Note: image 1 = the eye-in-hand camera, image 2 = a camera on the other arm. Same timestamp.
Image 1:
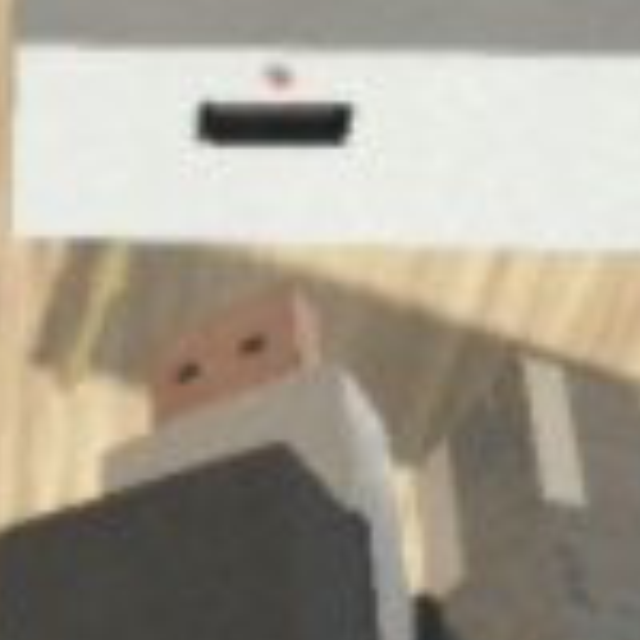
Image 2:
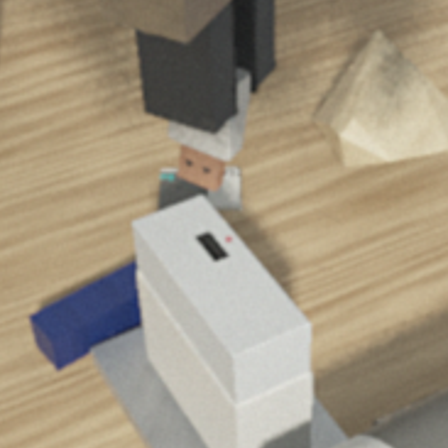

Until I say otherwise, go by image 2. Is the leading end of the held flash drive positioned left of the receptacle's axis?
Yes
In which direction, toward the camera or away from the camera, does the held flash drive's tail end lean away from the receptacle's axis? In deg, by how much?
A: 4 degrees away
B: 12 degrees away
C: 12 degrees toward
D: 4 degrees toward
A
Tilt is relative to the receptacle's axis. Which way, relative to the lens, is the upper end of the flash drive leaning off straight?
Away from the lens
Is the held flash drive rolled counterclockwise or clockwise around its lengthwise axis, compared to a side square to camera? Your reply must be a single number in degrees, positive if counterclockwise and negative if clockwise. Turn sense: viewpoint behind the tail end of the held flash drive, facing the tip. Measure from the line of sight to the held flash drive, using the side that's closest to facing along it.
-26
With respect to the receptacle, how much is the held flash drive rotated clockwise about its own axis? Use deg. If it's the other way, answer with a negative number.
-33
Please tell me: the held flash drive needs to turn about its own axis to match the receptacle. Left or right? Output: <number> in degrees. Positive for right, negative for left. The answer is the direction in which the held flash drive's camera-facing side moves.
-33
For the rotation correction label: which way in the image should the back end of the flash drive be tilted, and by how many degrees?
Left, 9°
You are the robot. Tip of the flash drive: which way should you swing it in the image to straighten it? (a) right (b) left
a
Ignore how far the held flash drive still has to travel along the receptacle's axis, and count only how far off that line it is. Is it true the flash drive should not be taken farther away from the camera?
Yes
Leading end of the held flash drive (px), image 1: [229, 327]
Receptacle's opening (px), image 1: [273, 124]
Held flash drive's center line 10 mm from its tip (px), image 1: [237, 419]
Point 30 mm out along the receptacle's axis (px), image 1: [293, 421]
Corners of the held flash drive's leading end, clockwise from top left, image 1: [145, 338], [288, 276], [316, 316], [173, 376]
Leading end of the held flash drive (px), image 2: [200, 180]
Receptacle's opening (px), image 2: [212, 246]
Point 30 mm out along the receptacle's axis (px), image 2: [206, 163]
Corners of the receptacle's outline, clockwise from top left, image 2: [193, 236], [209, 230], [230, 256], [214, 263]
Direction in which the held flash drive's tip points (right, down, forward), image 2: [-0.15, 0.77, 0.62]
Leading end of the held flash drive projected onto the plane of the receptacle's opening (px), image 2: [204, 238]
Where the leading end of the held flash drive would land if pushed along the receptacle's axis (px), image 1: [220, 125]
